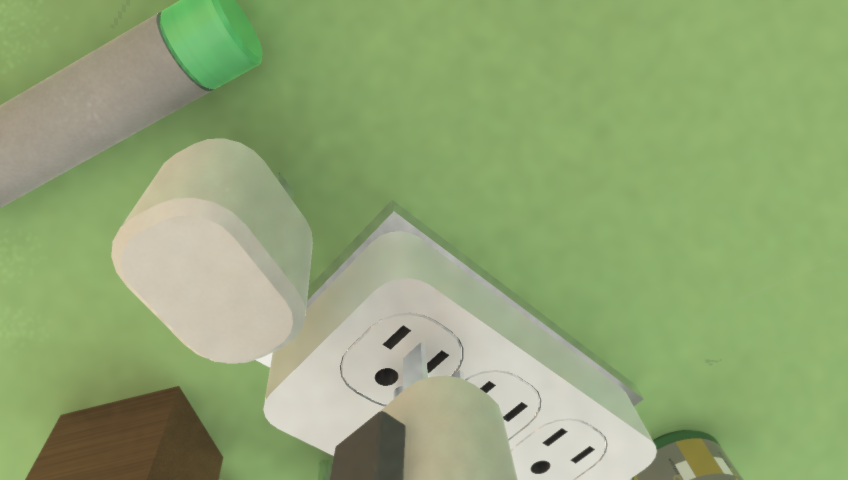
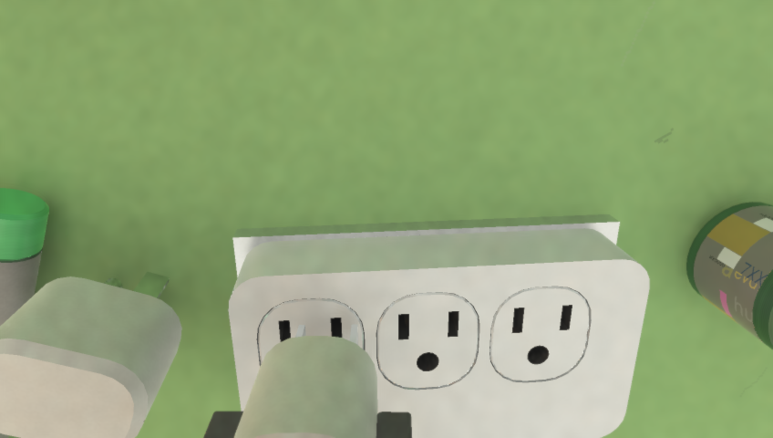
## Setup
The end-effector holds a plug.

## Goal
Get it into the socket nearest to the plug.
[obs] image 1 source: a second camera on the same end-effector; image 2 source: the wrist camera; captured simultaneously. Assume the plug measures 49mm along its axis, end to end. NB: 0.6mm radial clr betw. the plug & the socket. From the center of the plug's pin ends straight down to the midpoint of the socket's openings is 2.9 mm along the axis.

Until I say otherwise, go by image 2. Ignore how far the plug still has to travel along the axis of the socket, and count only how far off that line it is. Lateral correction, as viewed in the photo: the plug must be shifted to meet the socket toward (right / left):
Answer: Left
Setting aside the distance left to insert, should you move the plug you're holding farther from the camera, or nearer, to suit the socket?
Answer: Farther
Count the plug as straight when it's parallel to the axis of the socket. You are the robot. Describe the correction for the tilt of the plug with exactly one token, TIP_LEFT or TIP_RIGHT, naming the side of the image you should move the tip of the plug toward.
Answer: TIP_LEFT
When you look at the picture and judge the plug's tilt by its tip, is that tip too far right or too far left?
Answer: The tip is too far right.
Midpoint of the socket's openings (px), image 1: [402, 362]
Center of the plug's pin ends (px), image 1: [419, 377]
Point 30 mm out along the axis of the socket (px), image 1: [414, 465]
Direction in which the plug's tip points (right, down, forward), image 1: [-0.05, -0.45, 0.89]
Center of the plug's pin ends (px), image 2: [330, 352]
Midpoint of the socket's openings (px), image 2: [312, 349]
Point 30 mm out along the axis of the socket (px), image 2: [306, 437]
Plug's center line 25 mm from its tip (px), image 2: [317, 425]
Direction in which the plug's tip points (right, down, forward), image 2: [0.00, -0.35, 0.94]
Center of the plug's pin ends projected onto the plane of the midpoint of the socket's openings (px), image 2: [330, 346]
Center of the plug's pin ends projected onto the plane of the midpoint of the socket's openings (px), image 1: [417, 369]
